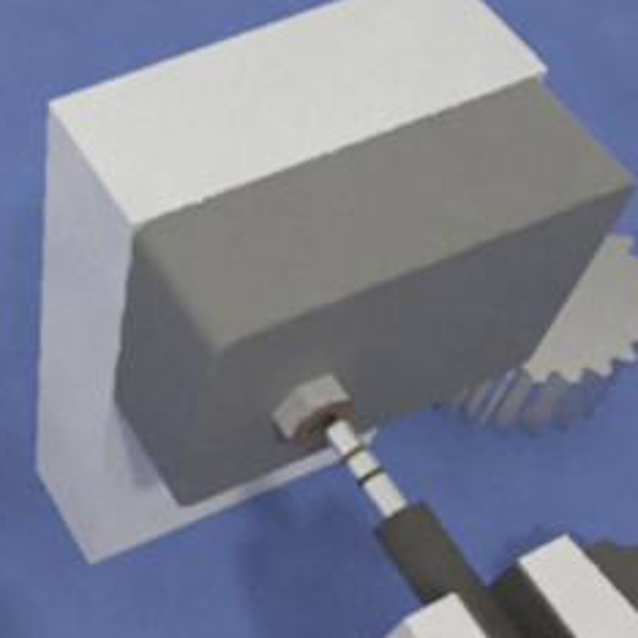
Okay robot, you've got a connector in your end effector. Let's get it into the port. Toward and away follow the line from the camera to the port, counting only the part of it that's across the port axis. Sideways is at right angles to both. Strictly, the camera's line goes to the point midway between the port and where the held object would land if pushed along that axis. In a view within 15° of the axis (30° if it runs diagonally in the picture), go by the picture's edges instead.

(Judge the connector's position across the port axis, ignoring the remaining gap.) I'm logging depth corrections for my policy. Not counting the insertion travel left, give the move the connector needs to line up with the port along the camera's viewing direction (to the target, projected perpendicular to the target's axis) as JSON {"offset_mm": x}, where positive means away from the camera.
{"offset_mm": -2.2}
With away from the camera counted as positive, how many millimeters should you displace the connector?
-2.2 mm
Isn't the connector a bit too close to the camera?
No
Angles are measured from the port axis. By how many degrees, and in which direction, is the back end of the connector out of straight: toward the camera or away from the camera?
6.7°, away from the camera
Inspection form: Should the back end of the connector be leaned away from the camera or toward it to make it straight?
The back end should be leaned 6.7° toward the camera.
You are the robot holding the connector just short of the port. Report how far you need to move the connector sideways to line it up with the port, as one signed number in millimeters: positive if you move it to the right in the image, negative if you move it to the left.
-1.0 mm
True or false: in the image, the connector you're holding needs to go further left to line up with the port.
True
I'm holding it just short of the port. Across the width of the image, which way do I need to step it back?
To the left.
